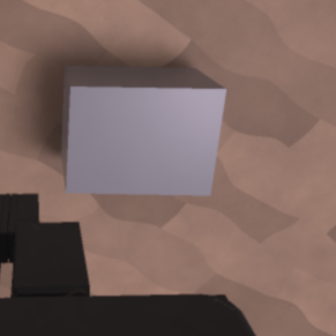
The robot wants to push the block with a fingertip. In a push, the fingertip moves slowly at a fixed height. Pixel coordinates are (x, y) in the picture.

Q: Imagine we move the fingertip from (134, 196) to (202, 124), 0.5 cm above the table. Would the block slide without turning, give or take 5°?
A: No
